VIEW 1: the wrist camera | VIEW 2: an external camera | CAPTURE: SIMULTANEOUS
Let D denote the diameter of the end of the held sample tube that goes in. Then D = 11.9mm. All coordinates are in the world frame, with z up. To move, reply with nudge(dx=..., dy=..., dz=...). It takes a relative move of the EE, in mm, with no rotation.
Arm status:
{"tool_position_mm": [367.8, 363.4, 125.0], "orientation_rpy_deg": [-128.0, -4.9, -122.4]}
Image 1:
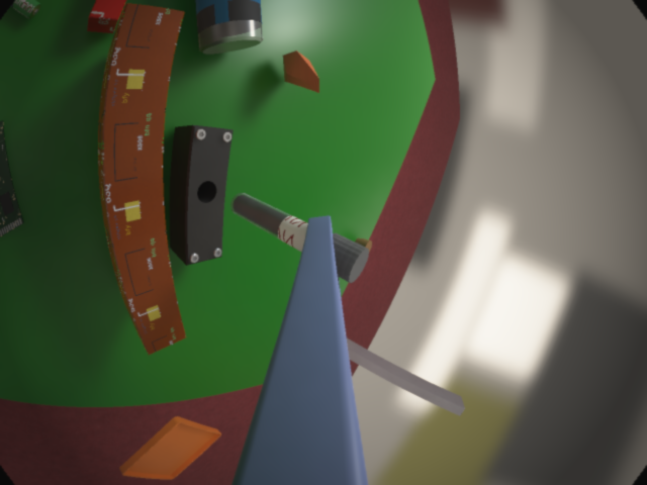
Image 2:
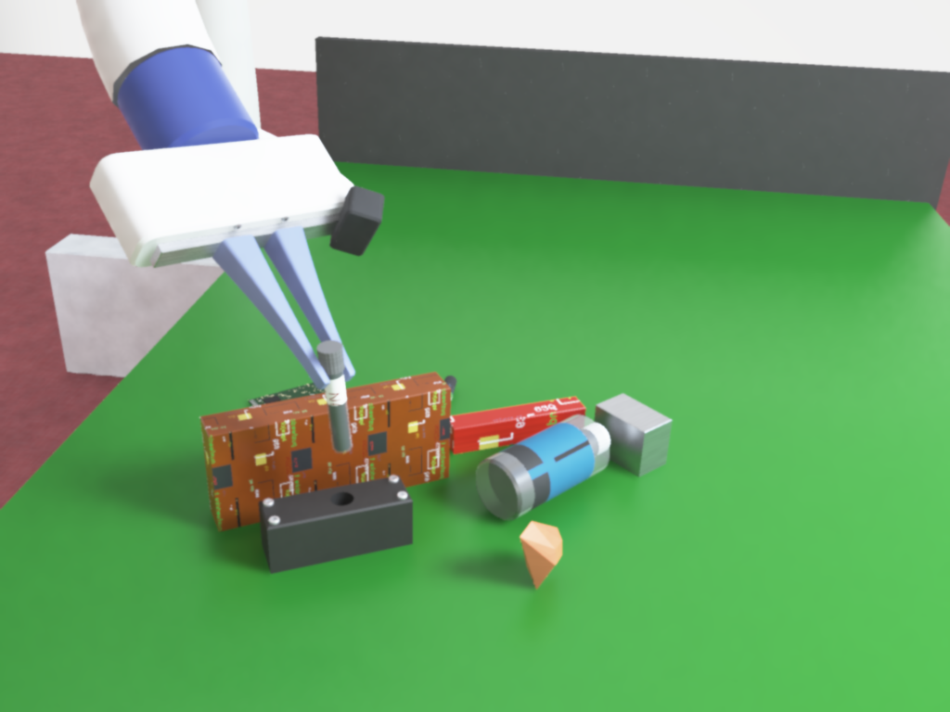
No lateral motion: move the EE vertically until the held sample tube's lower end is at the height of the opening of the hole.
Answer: nudge(dx=0.0, dy=0.0, dz=-37.9)
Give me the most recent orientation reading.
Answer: [-128.0, -4.9, -122.4]
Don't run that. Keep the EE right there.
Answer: nudge(dx=0.0, dy=0.0, dz=0.0)
